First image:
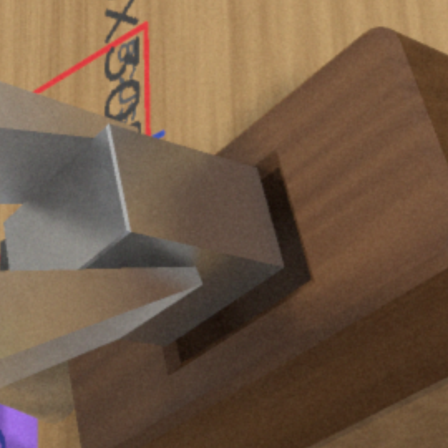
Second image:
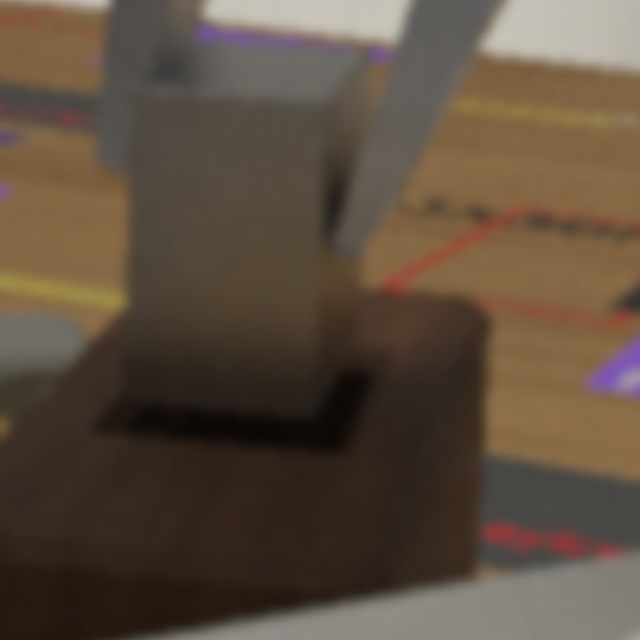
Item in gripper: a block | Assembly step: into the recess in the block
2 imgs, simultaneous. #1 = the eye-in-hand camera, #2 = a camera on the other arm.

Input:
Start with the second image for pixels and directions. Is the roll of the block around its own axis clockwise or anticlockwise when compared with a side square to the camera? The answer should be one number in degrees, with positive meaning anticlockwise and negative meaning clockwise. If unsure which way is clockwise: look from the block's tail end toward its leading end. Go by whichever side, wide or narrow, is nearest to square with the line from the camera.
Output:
-10.4

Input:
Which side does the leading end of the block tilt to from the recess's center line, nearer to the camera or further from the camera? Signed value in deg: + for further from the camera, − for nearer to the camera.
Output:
0.0

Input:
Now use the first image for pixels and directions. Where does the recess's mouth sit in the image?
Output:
(220, 266)

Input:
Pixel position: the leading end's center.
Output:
(211, 260)

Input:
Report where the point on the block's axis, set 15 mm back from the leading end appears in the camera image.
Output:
(132, 242)

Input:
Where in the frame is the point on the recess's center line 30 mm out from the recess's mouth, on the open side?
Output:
(54, 229)

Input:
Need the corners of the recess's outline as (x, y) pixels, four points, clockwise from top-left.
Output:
(150, 256), (271, 163), (303, 277), (172, 362)

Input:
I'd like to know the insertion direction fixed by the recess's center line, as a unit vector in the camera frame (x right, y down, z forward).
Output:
[0.79, 0.18, 0.58]

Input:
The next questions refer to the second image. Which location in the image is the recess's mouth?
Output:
(252, 388)

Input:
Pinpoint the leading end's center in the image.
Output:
(246, 369)

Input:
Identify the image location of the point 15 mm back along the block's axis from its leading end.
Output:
(253, 205)

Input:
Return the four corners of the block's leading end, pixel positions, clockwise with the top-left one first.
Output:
(188, 322), (359, 337), (312, 421), (121, 404)

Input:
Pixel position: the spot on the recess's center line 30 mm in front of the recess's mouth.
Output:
(265, 57)

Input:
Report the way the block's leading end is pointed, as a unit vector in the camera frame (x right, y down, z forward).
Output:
[-0.05, 0.98, 0.20]

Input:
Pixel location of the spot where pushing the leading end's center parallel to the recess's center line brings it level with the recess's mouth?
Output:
(246, 387)

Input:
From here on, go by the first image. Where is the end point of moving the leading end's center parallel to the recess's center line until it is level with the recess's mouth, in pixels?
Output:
(220, 261)
